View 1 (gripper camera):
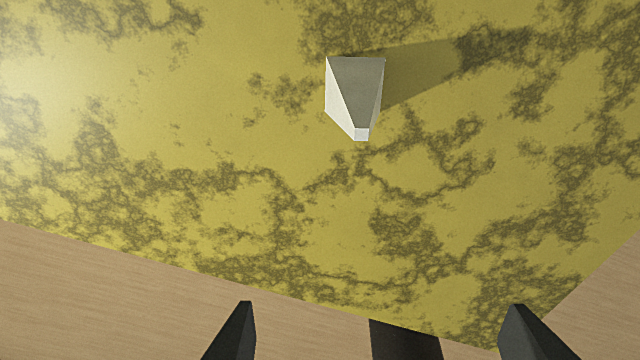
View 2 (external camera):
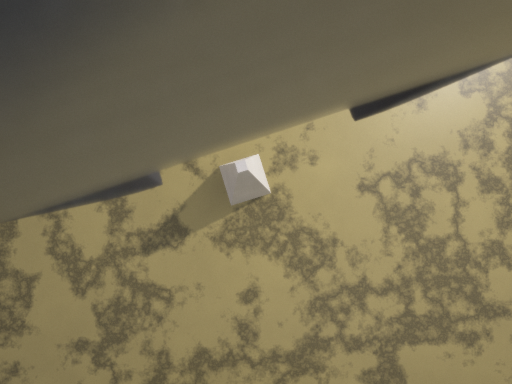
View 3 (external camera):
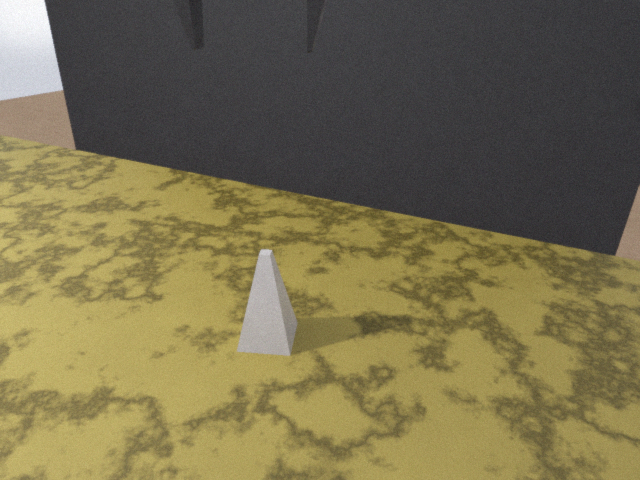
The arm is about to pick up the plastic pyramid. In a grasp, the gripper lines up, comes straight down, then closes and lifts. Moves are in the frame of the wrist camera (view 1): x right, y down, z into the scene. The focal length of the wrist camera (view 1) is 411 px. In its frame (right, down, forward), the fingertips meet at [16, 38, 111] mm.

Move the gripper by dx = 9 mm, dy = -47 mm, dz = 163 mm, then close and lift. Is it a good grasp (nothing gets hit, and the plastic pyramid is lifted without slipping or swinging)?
No.

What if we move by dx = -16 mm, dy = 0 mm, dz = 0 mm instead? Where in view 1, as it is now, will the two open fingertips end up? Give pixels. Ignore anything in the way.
[195, 320] and [444, 322]

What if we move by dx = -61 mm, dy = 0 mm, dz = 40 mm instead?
[106, 281] and [288, 283]

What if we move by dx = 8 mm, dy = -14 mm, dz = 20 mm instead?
[287, 253] and [498, 255]

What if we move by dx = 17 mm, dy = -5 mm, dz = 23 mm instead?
[317, 280] and [523, 282]

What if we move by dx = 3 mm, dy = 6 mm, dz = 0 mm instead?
[266, 340] and [515, 343]
